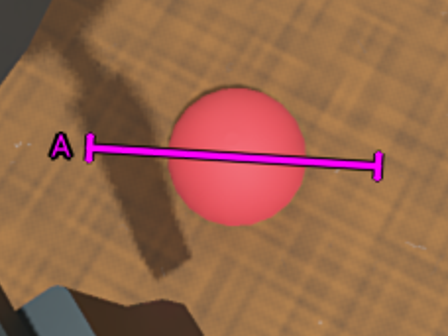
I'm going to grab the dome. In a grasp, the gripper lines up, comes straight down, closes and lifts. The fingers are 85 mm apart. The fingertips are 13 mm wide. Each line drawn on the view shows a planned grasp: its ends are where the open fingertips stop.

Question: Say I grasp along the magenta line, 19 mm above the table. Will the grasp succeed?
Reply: No
